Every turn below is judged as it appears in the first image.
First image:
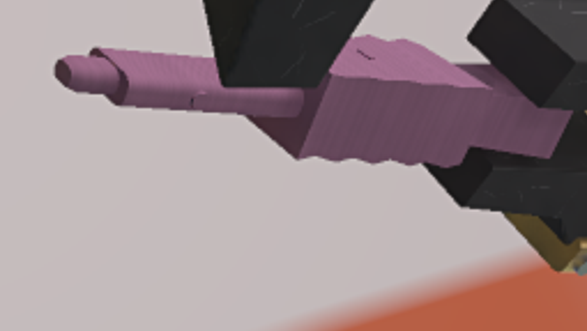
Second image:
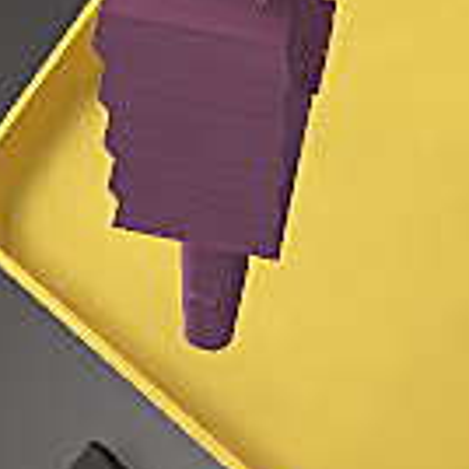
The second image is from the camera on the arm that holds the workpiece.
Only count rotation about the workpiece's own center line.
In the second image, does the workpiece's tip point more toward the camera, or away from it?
Away
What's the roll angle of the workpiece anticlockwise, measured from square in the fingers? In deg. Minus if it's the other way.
+12
